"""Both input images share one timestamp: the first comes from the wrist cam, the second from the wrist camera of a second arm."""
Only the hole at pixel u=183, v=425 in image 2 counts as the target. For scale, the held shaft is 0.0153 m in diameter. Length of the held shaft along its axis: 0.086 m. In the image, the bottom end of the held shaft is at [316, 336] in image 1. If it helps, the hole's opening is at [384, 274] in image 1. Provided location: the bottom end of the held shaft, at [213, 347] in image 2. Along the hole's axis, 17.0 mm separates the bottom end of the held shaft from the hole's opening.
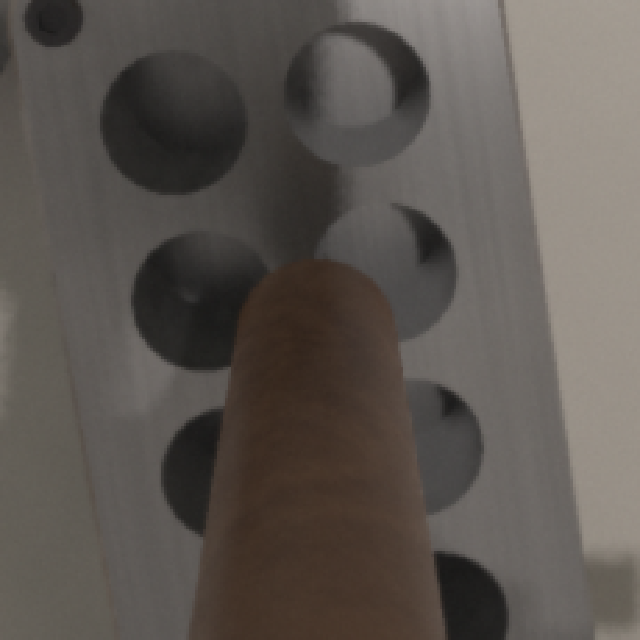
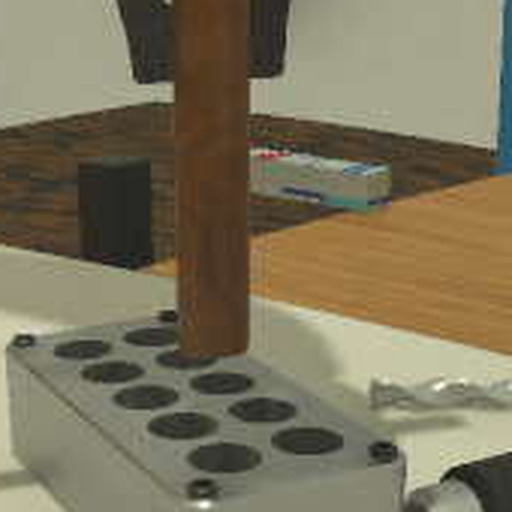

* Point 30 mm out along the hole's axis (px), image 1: [401, 380]
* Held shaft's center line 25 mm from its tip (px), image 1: [316, 447]
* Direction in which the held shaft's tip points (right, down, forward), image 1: [0.00, -0.10, 1.00]
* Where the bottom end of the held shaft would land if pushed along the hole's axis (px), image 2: [214, 420]
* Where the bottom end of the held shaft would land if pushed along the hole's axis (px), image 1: [316, 280]

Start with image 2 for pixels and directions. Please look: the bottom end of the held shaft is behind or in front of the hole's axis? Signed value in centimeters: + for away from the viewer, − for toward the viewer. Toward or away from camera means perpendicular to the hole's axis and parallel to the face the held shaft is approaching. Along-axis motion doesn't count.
0.3

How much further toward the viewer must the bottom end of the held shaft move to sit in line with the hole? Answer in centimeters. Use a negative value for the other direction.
0.3

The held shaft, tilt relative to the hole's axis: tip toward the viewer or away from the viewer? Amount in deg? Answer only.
0 degrees

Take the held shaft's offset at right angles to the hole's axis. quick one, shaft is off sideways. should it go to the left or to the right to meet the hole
to the left
